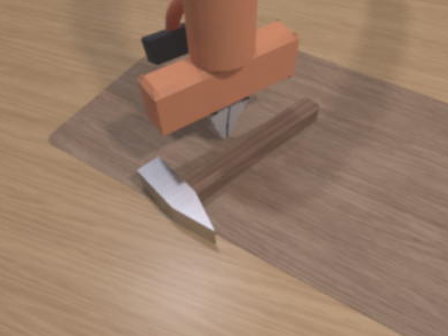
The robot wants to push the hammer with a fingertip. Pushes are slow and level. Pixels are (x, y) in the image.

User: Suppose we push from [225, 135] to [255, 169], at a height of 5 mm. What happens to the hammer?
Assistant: It slides, and turns clockwise by about 25° (seen from above).
